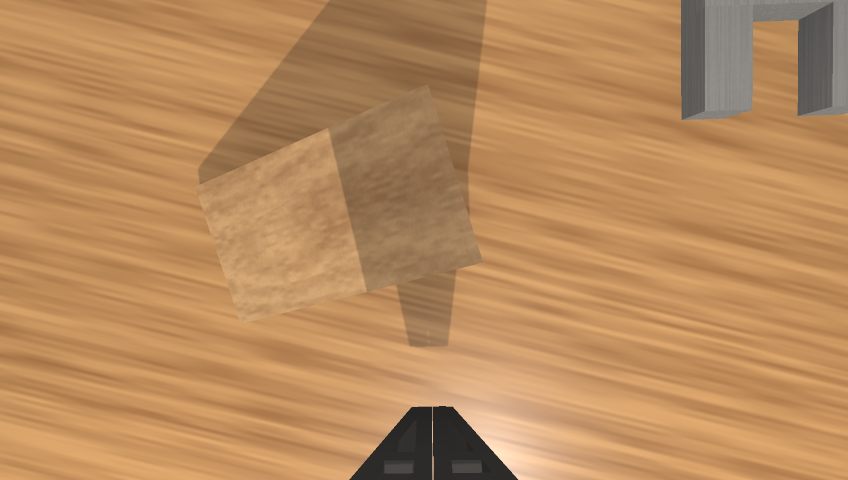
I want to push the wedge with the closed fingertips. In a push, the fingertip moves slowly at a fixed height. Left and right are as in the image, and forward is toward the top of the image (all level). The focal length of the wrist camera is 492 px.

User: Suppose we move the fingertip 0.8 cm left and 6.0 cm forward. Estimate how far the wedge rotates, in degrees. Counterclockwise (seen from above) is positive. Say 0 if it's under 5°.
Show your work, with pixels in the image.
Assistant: The push goes from (432, 420) to (402, 184).
In the image, it goes mostly up.
The center of mass is at (361, 209).
The push's line passes right of the center of mass.
Pushing up, right of the center of mass, turns it counterclockwise.
Answer: 20

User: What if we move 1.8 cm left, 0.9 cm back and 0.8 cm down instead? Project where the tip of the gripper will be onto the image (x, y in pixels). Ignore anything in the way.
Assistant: (366, 438)
